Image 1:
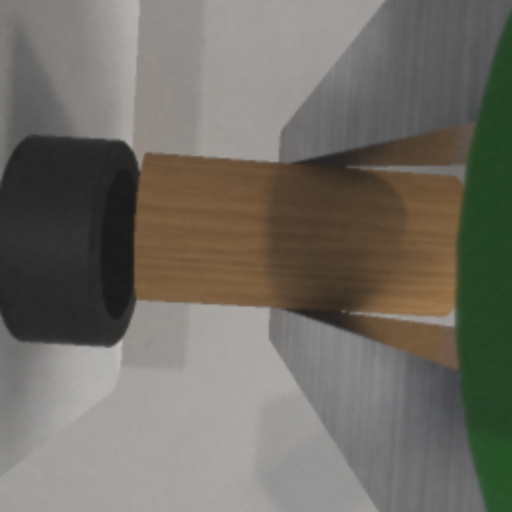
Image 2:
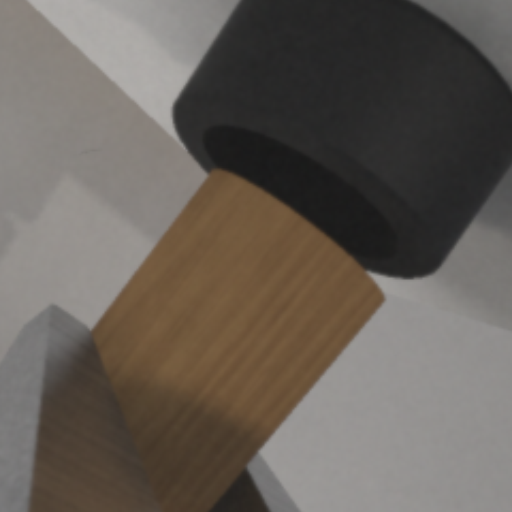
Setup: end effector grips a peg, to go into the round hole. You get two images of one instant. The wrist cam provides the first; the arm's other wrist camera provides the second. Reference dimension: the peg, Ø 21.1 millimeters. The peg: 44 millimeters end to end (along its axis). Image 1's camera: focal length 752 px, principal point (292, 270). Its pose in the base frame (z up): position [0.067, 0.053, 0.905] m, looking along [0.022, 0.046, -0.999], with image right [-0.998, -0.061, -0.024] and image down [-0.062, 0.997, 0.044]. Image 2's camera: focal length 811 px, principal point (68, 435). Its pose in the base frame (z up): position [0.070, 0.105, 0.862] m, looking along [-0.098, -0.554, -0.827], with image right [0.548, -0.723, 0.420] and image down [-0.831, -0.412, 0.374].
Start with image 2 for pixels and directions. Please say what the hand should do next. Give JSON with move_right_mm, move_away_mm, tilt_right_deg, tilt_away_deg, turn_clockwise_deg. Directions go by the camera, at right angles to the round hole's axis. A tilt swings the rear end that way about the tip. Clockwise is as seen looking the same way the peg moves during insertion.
{"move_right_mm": -2.2, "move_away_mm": -1.6, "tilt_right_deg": 5, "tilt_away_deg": -6, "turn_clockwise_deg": 0}
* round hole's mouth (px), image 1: (121, 244)
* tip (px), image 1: (142, 226)
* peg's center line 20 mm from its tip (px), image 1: (282, 235)
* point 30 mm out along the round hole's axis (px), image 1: (331, 257)
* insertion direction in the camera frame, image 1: [-1.00, -0.06, 0.02]
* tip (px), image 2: (296, 237)
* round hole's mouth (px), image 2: (297, 195)
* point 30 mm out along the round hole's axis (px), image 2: (124, 454)
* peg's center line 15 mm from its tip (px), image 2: (199, 358)
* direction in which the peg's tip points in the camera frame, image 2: [0.60, -0.77, -0.20]
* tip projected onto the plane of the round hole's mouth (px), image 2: (313, 211)
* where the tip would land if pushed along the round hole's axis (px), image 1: (122, 225)
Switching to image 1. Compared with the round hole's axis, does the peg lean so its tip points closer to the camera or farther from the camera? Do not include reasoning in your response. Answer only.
closer
